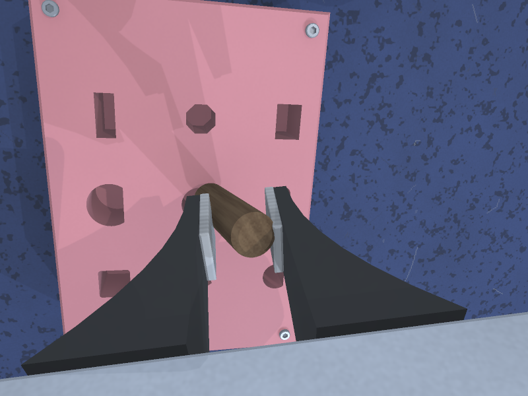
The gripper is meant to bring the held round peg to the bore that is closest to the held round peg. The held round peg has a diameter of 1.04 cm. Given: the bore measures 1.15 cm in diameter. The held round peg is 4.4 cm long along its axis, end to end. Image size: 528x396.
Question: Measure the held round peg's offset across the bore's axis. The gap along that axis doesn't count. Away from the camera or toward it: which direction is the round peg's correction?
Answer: Away from the camera.

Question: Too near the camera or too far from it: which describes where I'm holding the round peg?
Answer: Too near the camera.

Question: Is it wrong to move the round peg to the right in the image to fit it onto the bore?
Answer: Yes

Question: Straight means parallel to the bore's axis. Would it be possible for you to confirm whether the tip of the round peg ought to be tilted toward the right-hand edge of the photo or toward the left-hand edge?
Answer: It ought to be tilted toward the right-hand edge.

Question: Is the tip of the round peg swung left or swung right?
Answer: It's swung left.

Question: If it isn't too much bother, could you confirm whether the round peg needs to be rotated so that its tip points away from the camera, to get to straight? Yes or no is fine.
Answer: No

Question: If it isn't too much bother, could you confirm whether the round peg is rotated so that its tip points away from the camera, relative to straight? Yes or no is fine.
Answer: Yes
